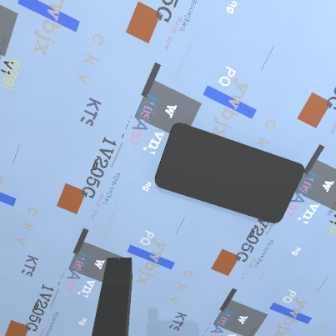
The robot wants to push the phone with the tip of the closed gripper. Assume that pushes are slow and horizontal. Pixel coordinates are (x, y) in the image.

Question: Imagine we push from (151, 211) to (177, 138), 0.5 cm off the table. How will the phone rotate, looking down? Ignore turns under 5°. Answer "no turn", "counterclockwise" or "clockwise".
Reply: clockwise
